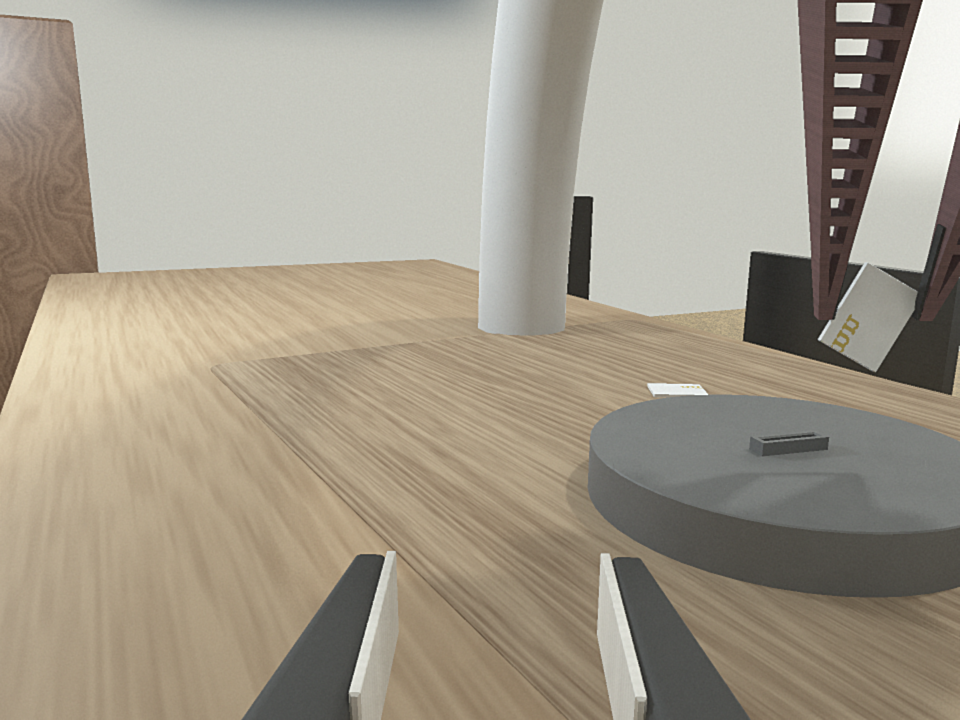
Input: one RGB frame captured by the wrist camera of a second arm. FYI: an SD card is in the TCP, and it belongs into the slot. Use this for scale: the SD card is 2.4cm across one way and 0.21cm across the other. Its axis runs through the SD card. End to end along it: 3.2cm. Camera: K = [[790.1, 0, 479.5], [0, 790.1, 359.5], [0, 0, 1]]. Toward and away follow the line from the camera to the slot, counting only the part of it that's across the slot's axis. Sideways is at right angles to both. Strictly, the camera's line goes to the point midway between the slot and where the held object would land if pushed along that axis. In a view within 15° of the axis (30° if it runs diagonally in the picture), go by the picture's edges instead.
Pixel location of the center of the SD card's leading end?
x=846, y=356
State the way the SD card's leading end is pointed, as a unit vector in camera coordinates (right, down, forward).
[-0.49, 0.87, 0.10]
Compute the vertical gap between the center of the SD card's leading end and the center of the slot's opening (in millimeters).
38 mm
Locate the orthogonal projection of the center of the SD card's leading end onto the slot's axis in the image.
x=799, y=343
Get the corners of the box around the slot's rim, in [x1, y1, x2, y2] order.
[759, 432, 819, 440]
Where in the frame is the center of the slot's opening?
x=789, y=436
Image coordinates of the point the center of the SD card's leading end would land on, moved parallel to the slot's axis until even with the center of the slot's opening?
x=834, y=454
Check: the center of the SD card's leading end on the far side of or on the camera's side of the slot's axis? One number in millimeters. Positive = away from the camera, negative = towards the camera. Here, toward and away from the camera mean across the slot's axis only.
-15
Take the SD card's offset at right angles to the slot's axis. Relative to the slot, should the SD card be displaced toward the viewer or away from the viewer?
Away from the viewer
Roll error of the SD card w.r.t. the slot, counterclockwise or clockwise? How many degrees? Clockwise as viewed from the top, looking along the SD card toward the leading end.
clockwise, 16°
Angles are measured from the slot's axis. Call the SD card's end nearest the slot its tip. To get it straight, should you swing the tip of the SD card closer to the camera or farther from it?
farther
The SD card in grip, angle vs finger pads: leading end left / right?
left
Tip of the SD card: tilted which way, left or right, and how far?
23° to the left
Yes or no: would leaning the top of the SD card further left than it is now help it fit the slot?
yes
